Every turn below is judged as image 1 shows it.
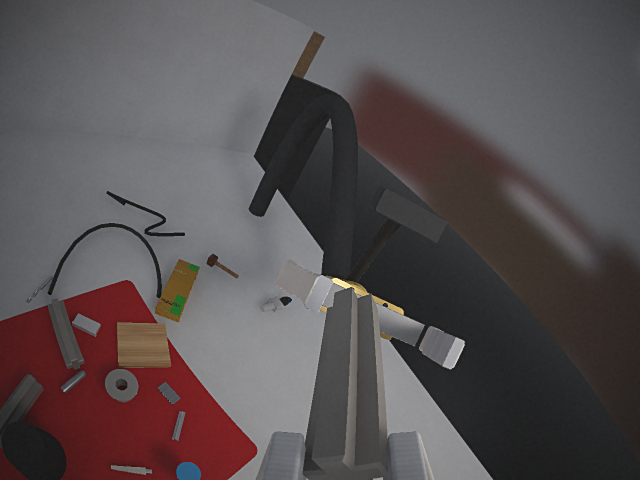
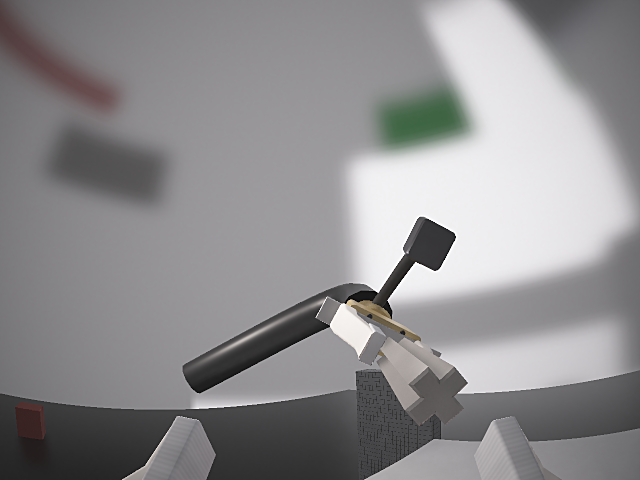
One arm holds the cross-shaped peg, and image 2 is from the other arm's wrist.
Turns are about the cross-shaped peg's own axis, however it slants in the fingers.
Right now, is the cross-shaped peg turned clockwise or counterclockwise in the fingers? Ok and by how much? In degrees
22.1° counterclockwise
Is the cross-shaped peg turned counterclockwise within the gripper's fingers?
yes
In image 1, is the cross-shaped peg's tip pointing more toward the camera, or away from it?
away
